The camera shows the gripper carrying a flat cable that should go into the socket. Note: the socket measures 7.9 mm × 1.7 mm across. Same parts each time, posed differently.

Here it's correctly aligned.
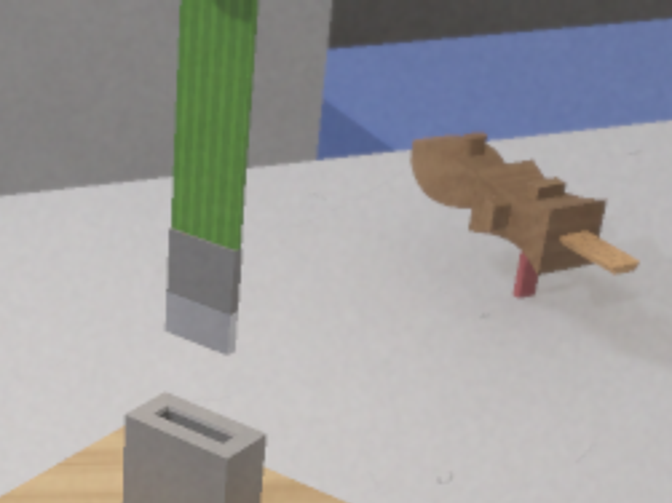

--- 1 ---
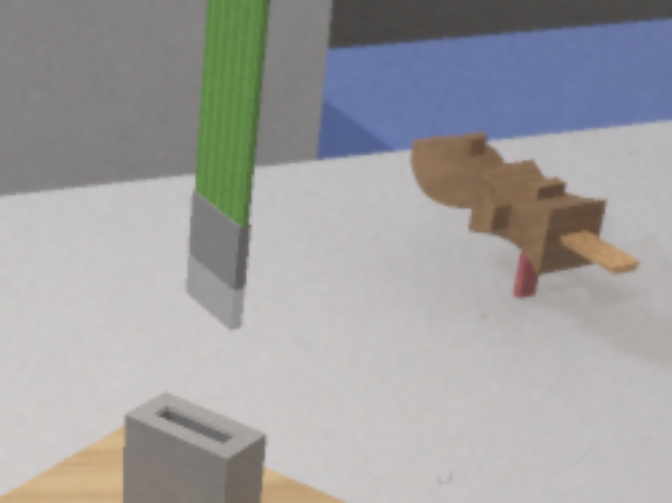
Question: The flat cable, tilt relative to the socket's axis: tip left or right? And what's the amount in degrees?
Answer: left, 1 degree

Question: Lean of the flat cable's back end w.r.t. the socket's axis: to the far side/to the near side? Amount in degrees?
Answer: near side, 6 degrees

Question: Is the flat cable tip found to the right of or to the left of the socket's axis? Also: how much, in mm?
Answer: right, 1.1 mm

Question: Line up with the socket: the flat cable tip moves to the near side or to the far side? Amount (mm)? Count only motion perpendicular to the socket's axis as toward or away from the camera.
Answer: far side, 1.8 mm

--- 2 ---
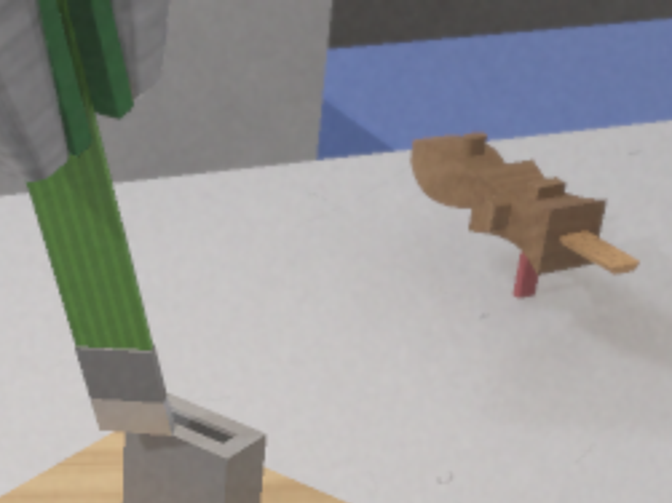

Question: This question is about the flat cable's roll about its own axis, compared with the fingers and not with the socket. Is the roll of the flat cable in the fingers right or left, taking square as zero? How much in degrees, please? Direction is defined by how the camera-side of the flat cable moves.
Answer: right, 20 degrees

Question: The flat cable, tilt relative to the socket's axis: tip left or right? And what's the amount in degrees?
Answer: right, 13 degrees

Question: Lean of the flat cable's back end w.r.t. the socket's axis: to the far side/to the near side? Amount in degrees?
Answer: near side, 13 degrees

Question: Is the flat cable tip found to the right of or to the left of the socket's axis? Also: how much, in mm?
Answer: left, 5.5 mm

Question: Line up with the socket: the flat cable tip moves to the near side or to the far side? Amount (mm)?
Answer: far side, 2.8 mm

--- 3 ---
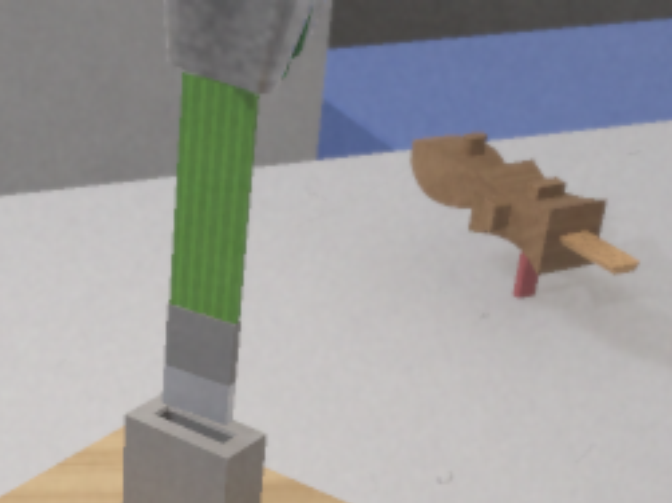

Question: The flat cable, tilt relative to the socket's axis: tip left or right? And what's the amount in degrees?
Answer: left, 1 degree

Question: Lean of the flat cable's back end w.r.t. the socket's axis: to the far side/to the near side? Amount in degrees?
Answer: far side, 3 degrees

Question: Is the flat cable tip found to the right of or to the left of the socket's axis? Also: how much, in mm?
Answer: right, 0.1 mm

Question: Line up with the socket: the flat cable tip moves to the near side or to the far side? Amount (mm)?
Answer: 0.0 mm

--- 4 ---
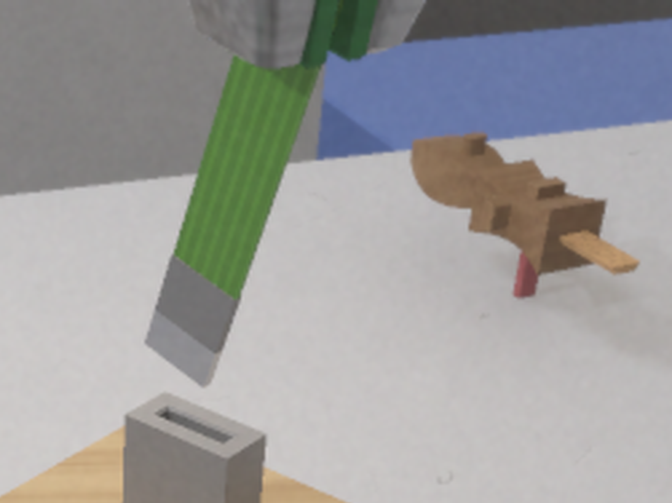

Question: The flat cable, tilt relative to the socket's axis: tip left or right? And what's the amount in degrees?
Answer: left, 13 degrees

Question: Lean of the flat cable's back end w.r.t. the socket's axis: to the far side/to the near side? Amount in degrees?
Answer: near side, 11 degrees

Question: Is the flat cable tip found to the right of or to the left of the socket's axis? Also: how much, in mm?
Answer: left, 1.9 mm

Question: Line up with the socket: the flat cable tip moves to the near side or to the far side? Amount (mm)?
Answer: far side, 1.7 mm

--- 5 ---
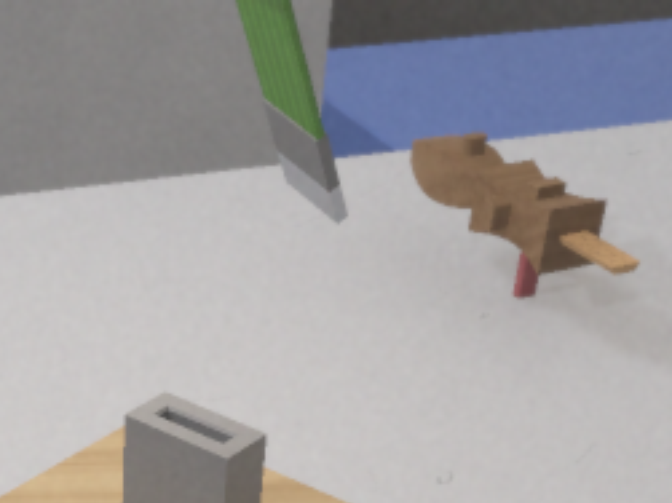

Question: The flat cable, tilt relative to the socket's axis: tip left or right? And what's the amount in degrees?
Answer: right, 16 degrees

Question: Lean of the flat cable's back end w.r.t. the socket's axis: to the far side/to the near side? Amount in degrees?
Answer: near side, 27 degrees

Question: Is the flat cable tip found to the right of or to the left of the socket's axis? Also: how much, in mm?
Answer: right, 9.5 mm

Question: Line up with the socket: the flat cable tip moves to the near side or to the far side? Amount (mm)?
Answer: near side, 1.6 mm

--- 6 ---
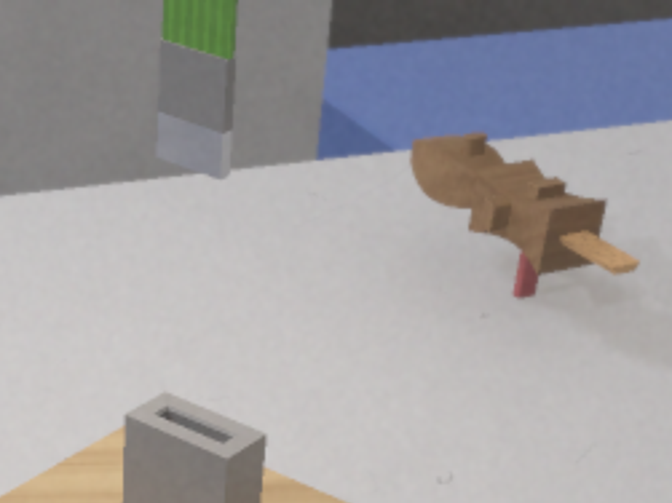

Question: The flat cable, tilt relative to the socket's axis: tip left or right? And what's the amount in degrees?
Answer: 0 degrees

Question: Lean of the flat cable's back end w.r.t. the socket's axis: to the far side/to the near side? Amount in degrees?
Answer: near side, 1 degree

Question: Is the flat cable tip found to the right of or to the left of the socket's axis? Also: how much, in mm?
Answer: left, 1.4 mm

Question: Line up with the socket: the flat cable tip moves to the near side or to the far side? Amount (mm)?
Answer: near side, 0.8 mm

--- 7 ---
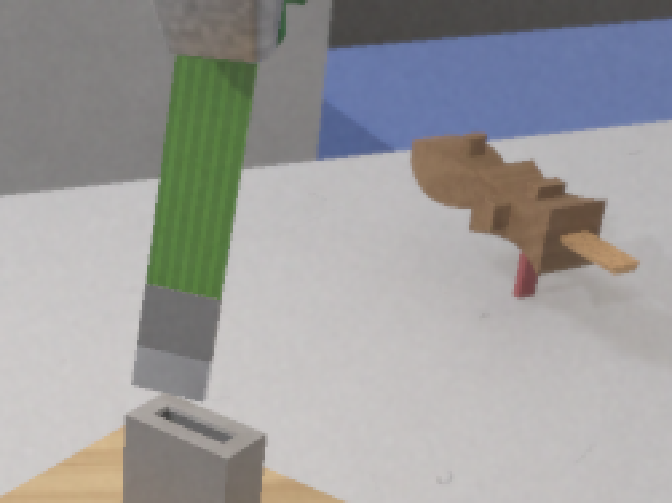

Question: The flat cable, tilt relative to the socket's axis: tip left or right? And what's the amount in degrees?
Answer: left, 5 degrees

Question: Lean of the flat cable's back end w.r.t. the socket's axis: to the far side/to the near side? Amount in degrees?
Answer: far side, 9 degrees

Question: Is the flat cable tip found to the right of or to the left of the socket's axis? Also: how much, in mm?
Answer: left, 2.7 mm

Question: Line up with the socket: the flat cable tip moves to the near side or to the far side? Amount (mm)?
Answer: near side, 2.7 mm
